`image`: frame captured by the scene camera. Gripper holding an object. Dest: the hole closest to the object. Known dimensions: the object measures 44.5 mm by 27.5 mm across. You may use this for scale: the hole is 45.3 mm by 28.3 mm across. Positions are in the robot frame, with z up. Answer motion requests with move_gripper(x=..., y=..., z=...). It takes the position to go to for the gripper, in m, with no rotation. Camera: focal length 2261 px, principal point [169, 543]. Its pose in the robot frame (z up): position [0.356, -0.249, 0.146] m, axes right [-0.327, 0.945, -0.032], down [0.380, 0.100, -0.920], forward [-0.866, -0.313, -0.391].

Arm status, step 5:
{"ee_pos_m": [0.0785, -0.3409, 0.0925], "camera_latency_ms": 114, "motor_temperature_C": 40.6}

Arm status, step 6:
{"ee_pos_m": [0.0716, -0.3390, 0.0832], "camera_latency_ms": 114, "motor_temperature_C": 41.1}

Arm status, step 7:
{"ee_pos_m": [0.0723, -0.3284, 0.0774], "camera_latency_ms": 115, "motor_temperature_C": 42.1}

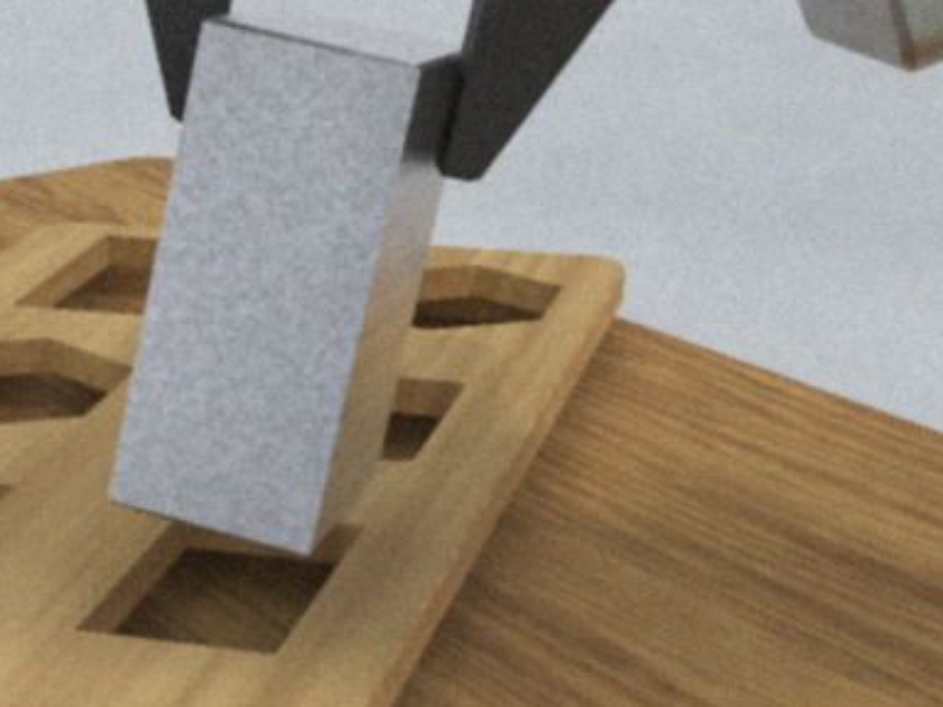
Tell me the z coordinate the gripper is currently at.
0.0774
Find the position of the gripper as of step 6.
[0.0716, -0.3390, 0.0832]
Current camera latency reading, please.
115 ms
